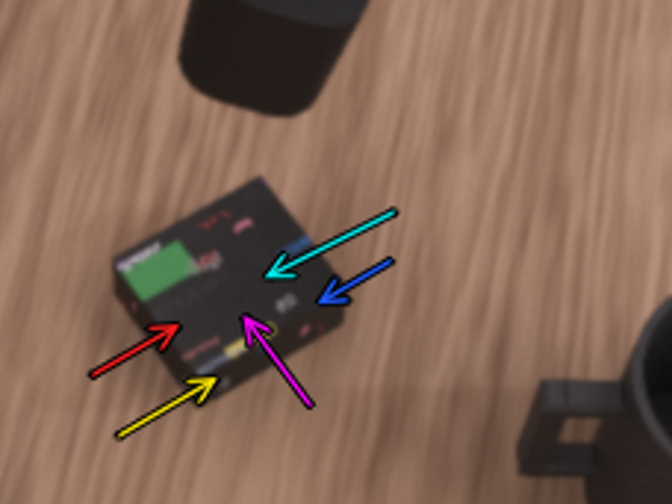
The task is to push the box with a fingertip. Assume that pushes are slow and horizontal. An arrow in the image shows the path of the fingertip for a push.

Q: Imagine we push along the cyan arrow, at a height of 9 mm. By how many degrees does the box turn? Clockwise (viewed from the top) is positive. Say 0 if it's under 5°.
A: 0

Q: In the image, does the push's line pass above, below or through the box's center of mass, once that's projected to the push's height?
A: Through it

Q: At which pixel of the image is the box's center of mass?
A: (229, 291)

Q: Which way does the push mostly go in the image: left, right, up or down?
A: left
